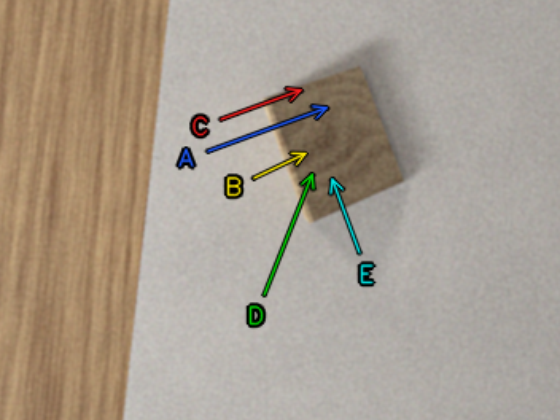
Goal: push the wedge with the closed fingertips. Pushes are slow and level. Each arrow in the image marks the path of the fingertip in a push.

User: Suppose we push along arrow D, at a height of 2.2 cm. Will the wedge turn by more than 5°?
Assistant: Yes.
